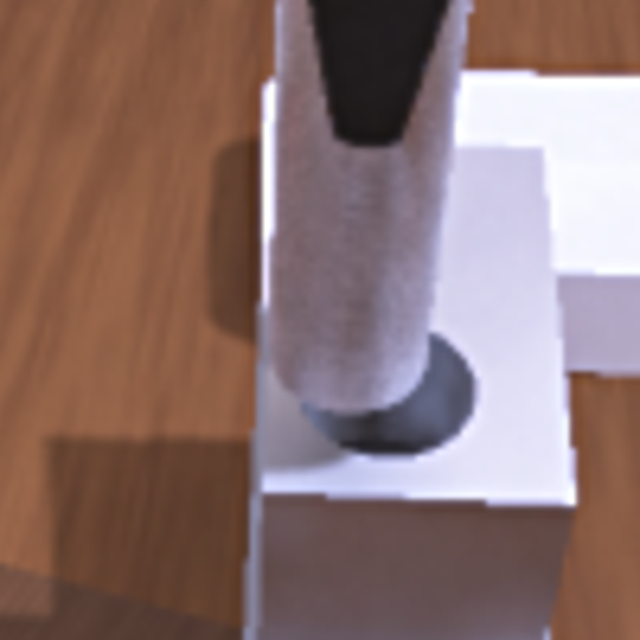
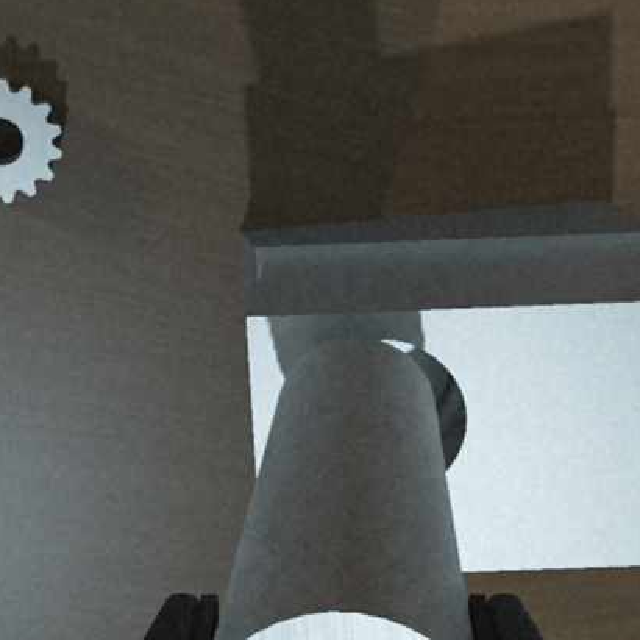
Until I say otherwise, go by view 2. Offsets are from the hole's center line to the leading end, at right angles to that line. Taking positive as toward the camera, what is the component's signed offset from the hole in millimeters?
+7.4 mm
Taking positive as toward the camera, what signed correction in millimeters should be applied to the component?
-7.4 mm
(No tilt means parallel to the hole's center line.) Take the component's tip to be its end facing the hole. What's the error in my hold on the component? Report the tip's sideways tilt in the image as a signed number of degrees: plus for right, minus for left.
2°
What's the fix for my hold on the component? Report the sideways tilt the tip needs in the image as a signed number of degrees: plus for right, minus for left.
-2°
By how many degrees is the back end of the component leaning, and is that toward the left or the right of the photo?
2°, toward the left.
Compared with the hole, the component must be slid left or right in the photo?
Right
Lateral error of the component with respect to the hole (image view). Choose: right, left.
Left
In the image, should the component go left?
No
